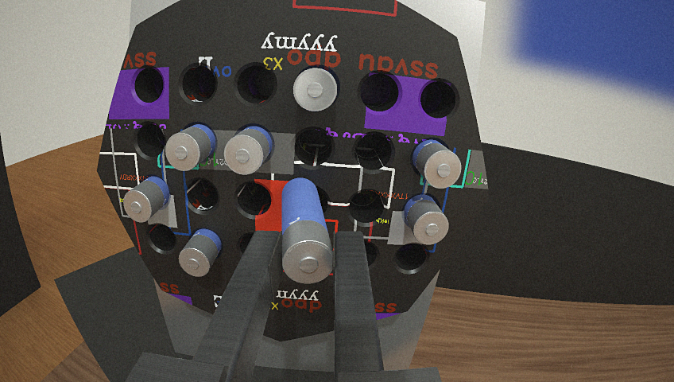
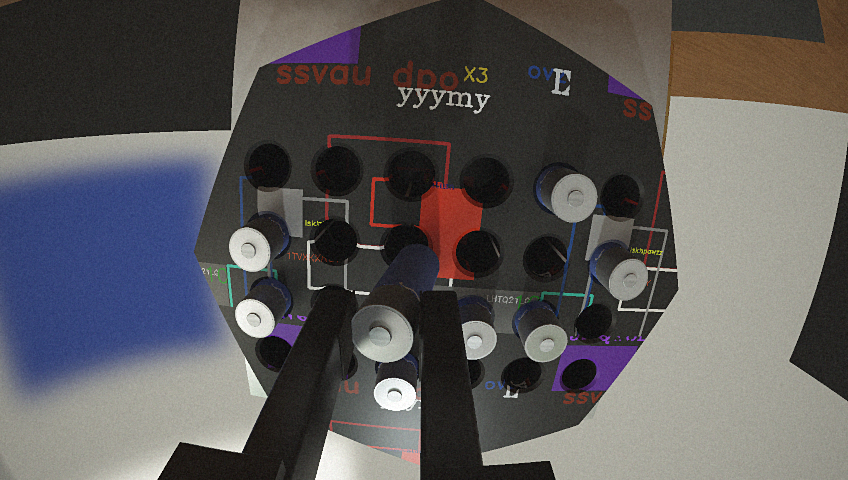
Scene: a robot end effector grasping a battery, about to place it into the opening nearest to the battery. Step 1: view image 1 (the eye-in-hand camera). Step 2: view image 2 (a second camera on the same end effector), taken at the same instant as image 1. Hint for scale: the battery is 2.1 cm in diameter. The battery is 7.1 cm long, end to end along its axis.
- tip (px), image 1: (299, 194)
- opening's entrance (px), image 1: (309, 204)
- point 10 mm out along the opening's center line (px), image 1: (308, 211)
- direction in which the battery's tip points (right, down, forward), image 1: [-0.15, -0.38, 0.91]
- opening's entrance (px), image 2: (406, 247)
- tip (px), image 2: (417, 264)
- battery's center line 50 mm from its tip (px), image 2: (394, 308)
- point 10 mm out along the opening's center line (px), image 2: (404, 254)
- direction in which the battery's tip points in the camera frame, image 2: [0.15, -0.26, 0.95]
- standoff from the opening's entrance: 3.0 mm
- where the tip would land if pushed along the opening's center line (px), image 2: (417, 262)
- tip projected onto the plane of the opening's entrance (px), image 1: (300, 192)
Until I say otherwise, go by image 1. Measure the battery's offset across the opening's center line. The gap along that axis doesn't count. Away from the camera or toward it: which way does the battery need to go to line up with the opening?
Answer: away
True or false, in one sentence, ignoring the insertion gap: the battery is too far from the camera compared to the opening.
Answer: False, it is not too far from the camera.
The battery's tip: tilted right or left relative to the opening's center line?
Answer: left
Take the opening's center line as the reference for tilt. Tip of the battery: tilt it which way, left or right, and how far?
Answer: 8° to the right
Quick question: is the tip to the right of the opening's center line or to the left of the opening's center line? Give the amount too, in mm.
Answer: left, 7.0 mm
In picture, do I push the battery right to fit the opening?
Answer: Yes
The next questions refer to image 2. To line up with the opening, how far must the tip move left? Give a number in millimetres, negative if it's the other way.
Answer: 6.5
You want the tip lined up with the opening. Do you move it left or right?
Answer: left
